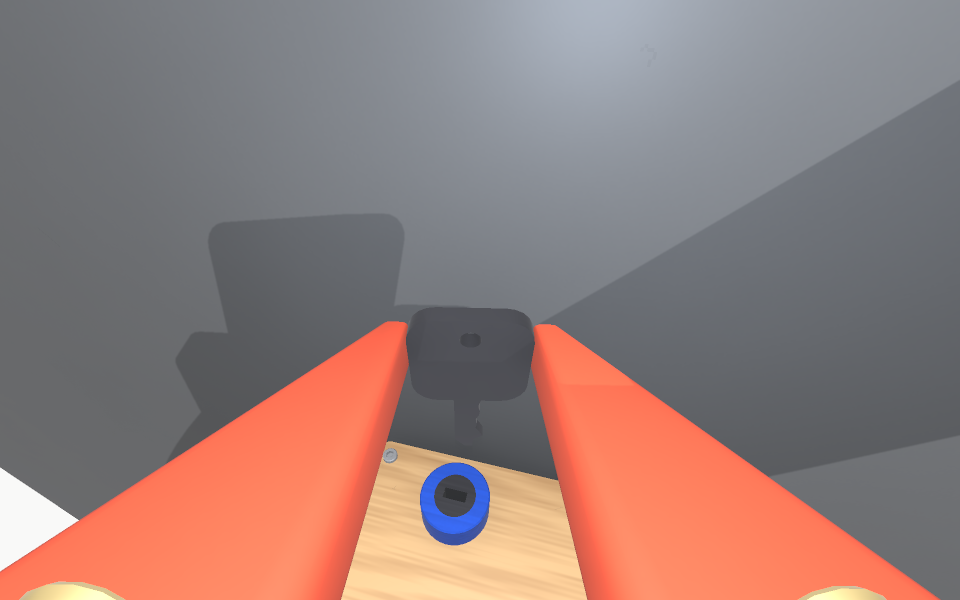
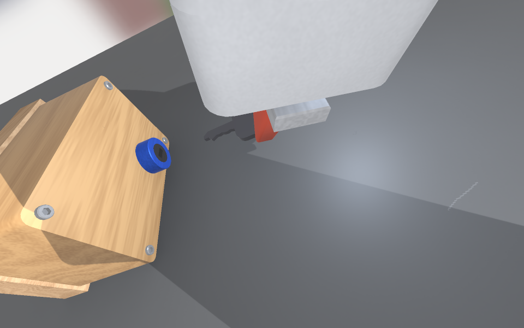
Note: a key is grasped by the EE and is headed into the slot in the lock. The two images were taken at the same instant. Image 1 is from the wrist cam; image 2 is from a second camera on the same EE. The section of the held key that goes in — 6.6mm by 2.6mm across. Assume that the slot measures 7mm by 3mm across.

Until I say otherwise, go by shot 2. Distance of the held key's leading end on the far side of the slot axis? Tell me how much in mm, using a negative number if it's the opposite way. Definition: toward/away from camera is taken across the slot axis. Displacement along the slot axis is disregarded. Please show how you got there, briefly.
Shot 2: tip at (205, 139), slot at (160, 152)
Shot 1: tip at (468, 440), slot at (455, 495)
Let g be the gap along the axis, d the offset away from shot 2's camera, and s the offset downward in shot 2
s ≈ 2.5 mm
In shot 2 it looks 25.7 mm out along the axis: 0.87 g + 0.5 d = 25.7
In shot 1 it looks 3.8 mm across the axis (right is positive): -0.56 d + 0.83 s = 3.8
Solving: g = 31.3 mm, d = -3.1 mm
Answer: -3.1
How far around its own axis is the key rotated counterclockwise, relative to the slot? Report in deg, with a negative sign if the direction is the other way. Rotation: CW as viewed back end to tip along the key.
13
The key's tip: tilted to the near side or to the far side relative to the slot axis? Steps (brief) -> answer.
If it were straight, the key would be seen about 71° from end-on
It's seen about 69° from end-on
Its back end leans 71 - 69 = 2° to the near side, so its tip points to the far side
Answer: far side
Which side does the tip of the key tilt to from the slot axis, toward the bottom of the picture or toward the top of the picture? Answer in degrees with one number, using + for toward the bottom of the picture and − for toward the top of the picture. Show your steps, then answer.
Tip at (205, 139)
30 mm back along its center line: (250, 119)
If it were straight, that would be at (250, 120)
The difference has a component of 1.1 px toward the top of the picture
At about 1.76 px/mm, that's 1.1 / 1.76 = 0.6 mm
Its back end leans asin(0.6 / 30) = 1° that way, so its tip points toward the bottom of the picture
Answer: 1
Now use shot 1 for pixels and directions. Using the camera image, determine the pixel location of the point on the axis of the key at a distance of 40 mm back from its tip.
(470, 328)
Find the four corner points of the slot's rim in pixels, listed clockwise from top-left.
(445, 487), (467, 492), (465, 502), (442, 497)
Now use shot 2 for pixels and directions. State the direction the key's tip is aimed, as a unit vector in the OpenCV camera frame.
[-0.92, 0.36, 0.17]
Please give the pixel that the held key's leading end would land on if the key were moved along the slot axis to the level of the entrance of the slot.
(160, 157)
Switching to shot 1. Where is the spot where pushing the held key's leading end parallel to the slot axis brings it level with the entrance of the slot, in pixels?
(467, 497)
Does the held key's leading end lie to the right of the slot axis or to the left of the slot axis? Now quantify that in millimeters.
right, 3.8 mm
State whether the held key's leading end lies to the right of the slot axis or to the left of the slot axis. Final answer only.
right
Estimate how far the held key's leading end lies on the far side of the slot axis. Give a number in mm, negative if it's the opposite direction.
-1.0
